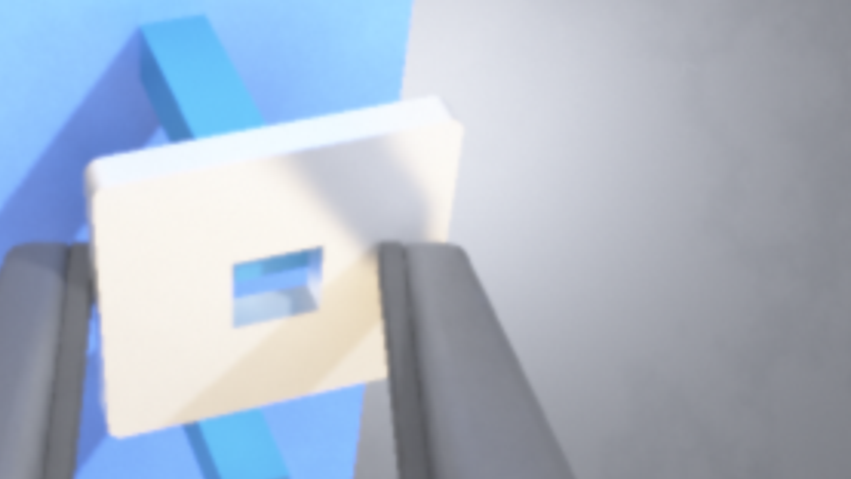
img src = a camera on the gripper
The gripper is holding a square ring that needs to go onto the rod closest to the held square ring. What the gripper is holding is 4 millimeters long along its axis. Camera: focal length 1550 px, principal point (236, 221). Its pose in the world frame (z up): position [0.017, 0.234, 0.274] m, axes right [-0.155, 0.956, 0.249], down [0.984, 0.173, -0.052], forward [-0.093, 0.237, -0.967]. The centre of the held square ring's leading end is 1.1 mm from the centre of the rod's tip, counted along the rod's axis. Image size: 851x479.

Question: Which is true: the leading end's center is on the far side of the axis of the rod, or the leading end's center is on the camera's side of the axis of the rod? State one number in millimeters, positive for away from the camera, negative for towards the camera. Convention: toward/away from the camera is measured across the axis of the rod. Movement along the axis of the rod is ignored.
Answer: 0
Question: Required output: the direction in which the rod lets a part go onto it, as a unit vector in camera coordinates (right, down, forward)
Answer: [-0.31, -0.64, 0.70]
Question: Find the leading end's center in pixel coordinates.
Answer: (264, 260)
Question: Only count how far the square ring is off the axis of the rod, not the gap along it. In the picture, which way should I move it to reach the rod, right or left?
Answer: right
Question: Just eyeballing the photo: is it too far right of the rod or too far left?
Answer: It's too far left.
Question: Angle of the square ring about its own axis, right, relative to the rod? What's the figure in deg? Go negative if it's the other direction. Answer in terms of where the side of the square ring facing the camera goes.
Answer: -2
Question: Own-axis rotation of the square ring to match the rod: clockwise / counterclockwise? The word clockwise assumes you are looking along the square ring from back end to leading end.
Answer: Clockwise
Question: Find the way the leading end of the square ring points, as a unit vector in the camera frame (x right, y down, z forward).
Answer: [-0.29, -0.66, 0.69]
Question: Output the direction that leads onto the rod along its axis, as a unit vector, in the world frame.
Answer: [-0.64, -0.24, -0.72]
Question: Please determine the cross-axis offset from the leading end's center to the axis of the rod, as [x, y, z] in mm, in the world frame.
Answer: [-1.0, 1.0, 0.5]
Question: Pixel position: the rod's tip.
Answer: (273, 246)
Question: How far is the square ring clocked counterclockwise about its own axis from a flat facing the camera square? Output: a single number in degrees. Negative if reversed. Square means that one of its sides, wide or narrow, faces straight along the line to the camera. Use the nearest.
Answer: -18
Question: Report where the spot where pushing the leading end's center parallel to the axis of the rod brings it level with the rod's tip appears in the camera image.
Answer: (261, 253)
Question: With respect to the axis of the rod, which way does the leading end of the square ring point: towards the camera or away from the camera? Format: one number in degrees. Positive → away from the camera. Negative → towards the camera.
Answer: -1
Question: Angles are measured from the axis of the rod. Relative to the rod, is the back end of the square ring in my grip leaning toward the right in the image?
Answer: No
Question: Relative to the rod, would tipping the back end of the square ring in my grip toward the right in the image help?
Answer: Yes
